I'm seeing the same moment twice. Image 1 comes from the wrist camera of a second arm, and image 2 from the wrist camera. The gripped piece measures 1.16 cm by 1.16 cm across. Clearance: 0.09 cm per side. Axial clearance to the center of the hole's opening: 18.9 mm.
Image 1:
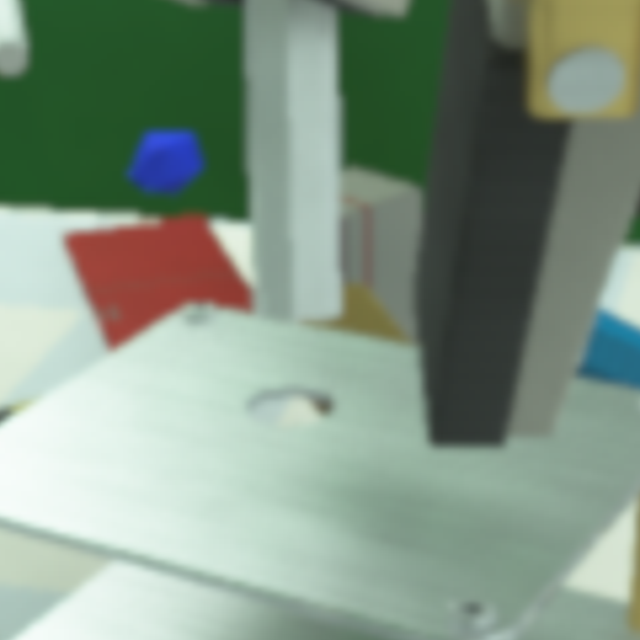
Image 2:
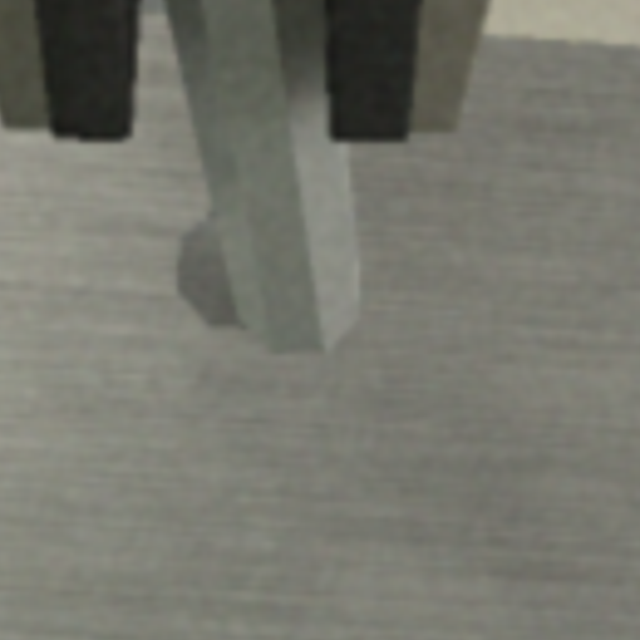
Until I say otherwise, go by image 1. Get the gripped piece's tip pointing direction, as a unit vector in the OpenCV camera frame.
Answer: [0.03, 0.96, 0.26]
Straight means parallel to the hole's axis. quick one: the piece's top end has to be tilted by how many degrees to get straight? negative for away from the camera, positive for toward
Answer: +15°
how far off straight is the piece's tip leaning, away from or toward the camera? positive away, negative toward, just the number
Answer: -15°
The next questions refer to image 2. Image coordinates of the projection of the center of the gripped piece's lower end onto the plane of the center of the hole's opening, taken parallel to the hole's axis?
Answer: (293,343)
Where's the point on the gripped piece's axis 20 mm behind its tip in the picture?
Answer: (281,191)
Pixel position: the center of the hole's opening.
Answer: (239,267)
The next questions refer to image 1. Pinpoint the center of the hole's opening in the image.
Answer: (289,405)
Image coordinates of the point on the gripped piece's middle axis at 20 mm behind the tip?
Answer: (293,173)
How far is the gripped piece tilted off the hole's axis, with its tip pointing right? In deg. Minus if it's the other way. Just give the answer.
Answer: 0
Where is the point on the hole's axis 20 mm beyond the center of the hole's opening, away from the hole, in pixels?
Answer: (286,283)
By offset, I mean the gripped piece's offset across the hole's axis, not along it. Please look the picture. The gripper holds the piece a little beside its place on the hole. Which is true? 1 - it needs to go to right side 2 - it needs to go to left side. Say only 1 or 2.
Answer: 2
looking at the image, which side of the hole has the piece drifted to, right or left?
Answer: right
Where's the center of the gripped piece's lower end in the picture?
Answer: (296,316)
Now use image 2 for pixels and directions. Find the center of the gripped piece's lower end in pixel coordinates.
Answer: (299,299)
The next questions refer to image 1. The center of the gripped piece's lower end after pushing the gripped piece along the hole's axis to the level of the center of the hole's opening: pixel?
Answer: (299,434)
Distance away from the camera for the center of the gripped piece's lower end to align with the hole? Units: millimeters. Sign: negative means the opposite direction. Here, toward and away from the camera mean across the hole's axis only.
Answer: 10
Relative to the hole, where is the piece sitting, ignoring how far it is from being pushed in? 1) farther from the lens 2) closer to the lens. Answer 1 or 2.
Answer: 2
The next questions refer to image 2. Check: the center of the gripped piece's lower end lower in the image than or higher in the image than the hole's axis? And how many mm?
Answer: 8 mm lower
